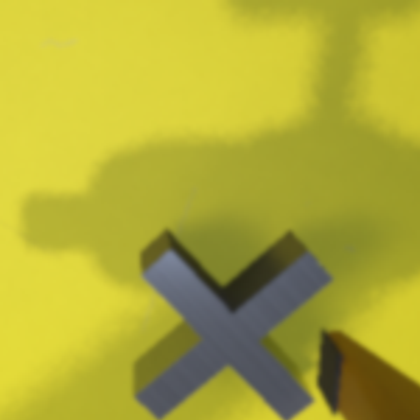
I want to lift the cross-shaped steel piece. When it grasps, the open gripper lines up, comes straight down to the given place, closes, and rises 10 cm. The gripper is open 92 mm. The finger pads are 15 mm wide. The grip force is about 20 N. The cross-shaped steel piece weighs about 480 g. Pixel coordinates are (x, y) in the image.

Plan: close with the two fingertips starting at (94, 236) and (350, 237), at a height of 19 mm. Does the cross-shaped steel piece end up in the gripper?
No.
